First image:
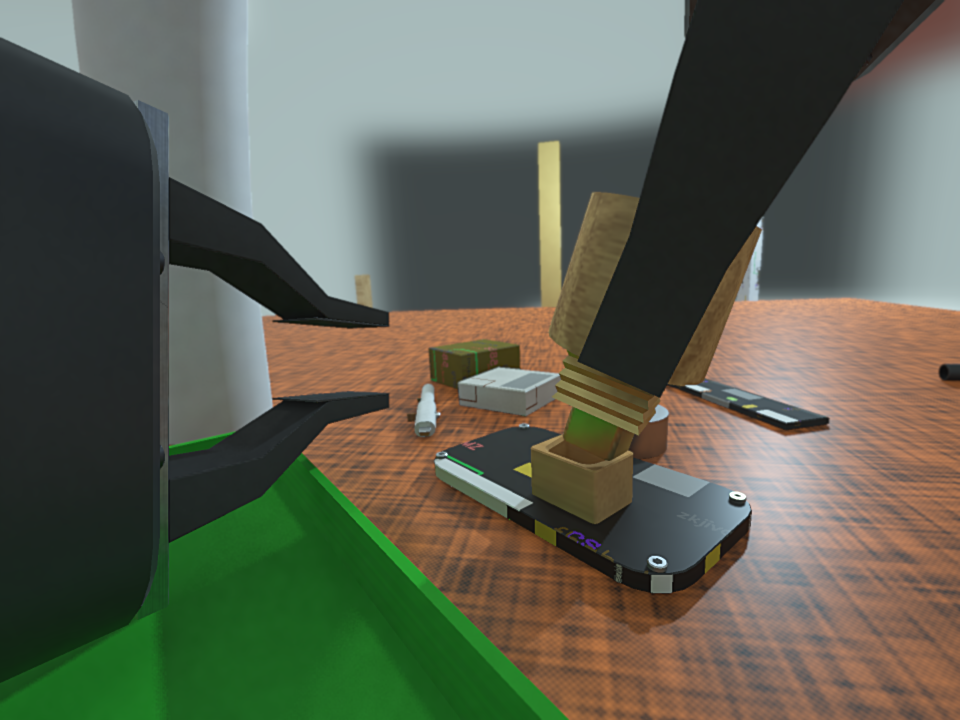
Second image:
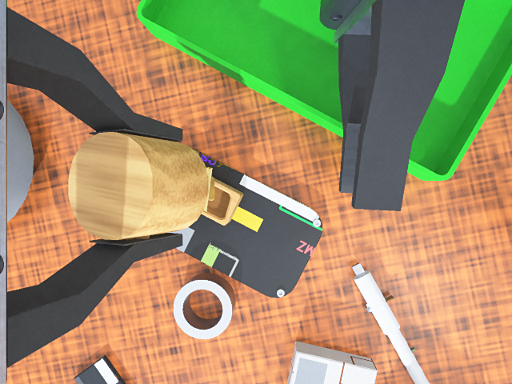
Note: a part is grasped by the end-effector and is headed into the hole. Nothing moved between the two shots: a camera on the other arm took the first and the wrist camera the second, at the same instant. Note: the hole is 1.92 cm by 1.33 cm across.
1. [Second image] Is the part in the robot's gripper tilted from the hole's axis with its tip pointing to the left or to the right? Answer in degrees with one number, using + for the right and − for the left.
17

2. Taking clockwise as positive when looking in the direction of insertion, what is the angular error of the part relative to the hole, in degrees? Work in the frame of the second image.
-19°

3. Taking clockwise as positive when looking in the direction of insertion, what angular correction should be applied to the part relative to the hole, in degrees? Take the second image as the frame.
19°

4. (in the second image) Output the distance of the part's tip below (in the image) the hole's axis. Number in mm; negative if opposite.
-6.9

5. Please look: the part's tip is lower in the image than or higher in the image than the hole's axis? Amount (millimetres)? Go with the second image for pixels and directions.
higher, 6.9 mm

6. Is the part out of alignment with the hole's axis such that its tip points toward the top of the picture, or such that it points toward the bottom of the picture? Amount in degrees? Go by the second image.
down, 1°

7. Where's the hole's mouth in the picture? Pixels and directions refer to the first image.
[580, 449]

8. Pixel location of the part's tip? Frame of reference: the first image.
[591, 443]

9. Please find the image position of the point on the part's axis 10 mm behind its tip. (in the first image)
[603, 411]

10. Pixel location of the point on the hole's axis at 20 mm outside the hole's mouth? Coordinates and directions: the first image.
[580, 382]

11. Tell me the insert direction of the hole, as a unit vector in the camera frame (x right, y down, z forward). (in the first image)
[0.05, 0.98, 0.20]

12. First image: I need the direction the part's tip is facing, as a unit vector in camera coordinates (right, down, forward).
[-0.22, 0.92, 0.32]

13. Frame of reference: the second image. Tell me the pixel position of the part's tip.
[201, 186]

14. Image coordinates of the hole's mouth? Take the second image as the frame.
[212, 199]

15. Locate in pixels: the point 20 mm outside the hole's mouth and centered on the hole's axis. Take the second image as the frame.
[203, 202]

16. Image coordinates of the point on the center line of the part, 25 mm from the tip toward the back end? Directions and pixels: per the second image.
[171, 186]

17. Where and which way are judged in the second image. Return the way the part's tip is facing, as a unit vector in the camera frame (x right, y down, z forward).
[0.38, 0.00, 0.93]

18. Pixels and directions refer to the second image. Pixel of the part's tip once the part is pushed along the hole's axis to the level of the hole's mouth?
[203, 186]

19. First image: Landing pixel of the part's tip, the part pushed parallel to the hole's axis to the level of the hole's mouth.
[591, 460]
